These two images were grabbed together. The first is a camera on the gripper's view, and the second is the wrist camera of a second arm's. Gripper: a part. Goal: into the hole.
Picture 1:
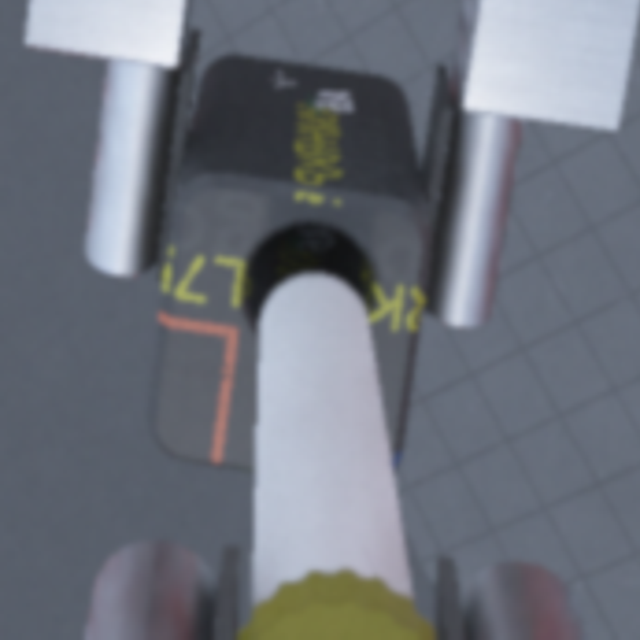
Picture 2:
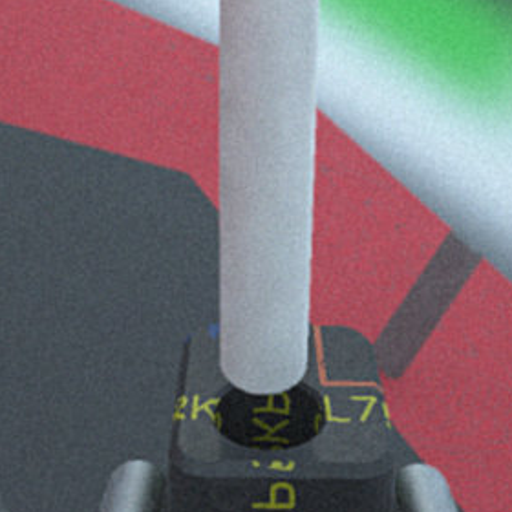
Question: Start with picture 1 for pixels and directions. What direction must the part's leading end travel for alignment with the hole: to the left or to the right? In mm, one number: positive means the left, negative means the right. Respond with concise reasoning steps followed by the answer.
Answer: Tip at (314,328), hole at (310,290)
Gap along the axis ≈ 6.4 mm
Pushed straight in, it lands at (314,307)
Its miss has a component of 4.3 px to the right
Scale that way ≈ 7.45 px/mm
Offset = 4.3 / 7.45 = 0.6 mm
So: 0.6
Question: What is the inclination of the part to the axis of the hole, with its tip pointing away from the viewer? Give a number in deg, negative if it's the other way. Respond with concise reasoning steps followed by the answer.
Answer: Tip at (314,328)
50 mm back along its center line: (324,477)
If it were straight, that would be at (315,542)
The difference has a component of 63.6 px toward the viewer
At about 9.47 px/mm, that's 63.6 / 9.47 = 6.7 mm
Its rear end leans asin(6.7 / 50) = 8° that way, so its tip points away from the viewer
So: 8
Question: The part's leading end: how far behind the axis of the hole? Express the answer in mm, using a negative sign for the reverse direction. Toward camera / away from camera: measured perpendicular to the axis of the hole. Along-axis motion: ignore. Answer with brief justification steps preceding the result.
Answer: Picture 1: tip at (314,328), hole at (310,290)
Picture 2: tip at (263,366), hole at (268,409)
Let g be the gap along the axis, d the offset away from picture 1's camera, and s the offset to the right in picture 1
s ≈ 0.6 mm
In picture 1 it looks 4.6 mm out along the axis: 0.4 g + 0.92 d = 4.6
In picture 2 it looks 6.5 mm out along the axis: 0.81 g + 0.58 d - 0.09 s = 6.5
Solving: g = 6.6 mm, d = 2.2 mm
So: 2.2
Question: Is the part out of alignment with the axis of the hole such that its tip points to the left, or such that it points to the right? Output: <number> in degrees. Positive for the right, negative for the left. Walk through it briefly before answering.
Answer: Tip at (314,328)
50 mm back along its center line: (324,477)
If it were straight, that would be at (315,542)
The difference has a component of 9.0 px to the right
At about 9.67 px/mm, that's 9.0 / 9.67 = 0.9 mm
Its rear end leans asin(0.9 / 50) = 1° that way, so its tip points to the left
So: -1
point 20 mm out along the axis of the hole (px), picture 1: (310,358)
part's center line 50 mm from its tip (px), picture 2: (267,86)
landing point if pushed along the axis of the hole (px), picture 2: (262,401)
